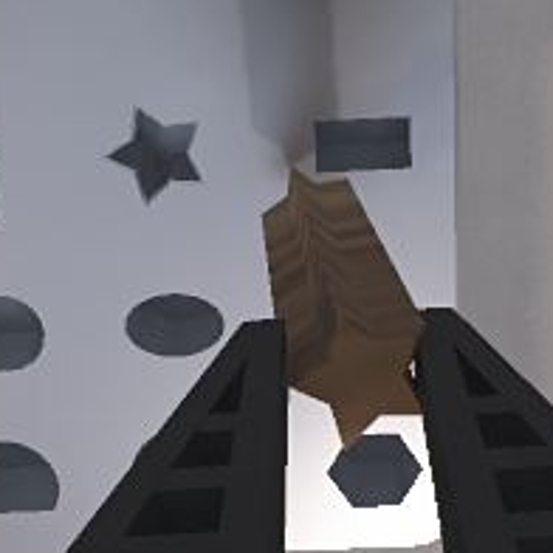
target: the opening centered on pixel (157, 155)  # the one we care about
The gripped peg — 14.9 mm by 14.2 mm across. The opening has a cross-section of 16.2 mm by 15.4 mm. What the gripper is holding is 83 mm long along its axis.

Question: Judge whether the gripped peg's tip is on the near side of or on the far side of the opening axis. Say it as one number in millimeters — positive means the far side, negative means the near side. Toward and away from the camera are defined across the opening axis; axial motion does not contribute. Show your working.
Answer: Tip at (309, 209), opening at (157, 155)
Gap along the axis ≈ 10.9 mm
Pushed straight in, it lands at (309, 188)
Its miss has a component of 3.0 px to the far side
Scale that way ≈ 5.7 px/mm
Offset = 3.0 / 5.7 = 0.5 mm
Answer: 0.5
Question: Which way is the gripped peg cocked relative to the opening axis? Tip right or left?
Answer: Left
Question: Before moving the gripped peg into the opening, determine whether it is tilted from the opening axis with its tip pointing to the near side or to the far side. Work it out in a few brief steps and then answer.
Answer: If it were straight, the gripped peg would be seen about 19° from end-on
It's seen about 12° from end-on
Its tail end leans 19 - 12 = 7° to the near side, so its tip points to the far side
Answer: Far side
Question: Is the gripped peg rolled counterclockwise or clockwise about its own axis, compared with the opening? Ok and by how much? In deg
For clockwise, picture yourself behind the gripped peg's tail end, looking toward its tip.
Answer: Counterclockwise, 1 degree
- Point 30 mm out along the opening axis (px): (134, 214)
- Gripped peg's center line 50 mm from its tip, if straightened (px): (309, 339)
